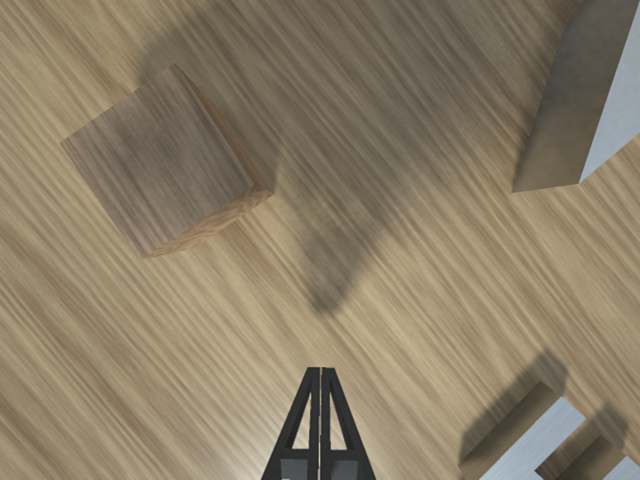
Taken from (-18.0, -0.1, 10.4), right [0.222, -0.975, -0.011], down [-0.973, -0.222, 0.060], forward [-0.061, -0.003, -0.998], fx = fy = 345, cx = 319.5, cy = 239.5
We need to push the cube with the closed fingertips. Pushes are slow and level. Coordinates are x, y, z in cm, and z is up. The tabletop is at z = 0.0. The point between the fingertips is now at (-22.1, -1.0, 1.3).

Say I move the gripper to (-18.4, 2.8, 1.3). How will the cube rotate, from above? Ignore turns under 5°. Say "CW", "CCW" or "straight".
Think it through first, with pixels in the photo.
The push goes from (320, 372) to (212, 210).
In the photo, it goes mostly up.
The center of mass is at (185, 172).
The push's line passes through the center of mass.
Pushing up, through the center of mass, slides it with almost no turn.
Answer: straight

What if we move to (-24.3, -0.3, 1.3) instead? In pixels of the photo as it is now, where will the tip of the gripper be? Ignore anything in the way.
(280, 443)

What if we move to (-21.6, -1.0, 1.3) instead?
(324, 357)

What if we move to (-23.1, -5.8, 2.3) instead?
(504, 474)

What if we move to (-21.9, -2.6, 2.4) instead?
(388, 403)
